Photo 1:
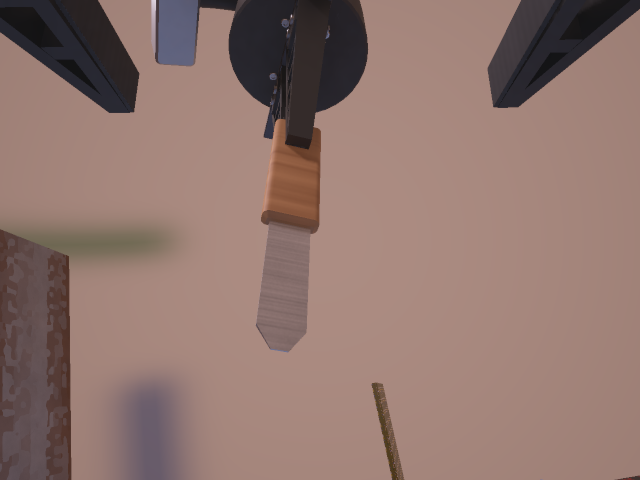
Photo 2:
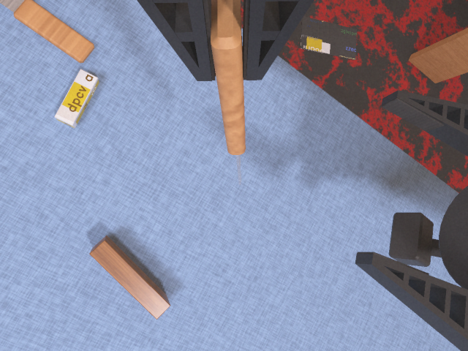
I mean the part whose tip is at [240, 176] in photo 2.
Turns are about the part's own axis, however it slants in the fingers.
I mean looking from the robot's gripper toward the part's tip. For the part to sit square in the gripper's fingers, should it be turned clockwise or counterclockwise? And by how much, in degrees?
0.0°
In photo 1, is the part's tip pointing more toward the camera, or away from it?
Toward
